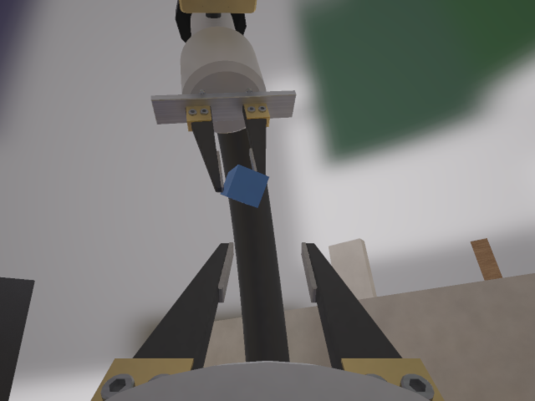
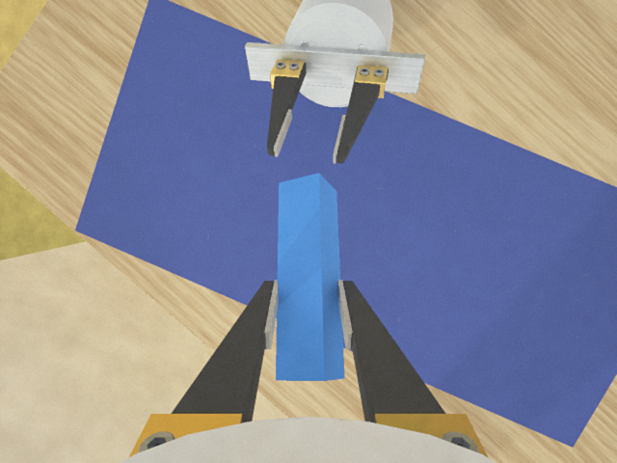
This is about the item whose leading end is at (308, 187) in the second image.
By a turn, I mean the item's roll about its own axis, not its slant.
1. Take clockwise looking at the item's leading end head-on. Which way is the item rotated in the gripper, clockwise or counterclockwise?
clockwise
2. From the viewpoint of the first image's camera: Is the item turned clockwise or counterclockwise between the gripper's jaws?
clockwise
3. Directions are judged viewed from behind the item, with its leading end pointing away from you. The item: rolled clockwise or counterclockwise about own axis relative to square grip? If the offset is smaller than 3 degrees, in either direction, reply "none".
counterclockwise
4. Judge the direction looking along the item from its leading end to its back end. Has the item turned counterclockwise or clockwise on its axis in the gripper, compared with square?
clockwise
